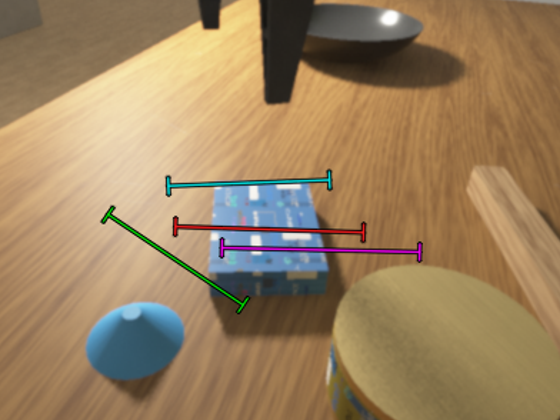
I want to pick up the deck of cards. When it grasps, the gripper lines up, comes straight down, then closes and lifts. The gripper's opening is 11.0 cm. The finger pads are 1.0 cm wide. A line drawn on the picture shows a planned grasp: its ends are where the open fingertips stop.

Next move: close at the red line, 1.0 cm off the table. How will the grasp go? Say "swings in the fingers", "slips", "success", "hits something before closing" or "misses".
success
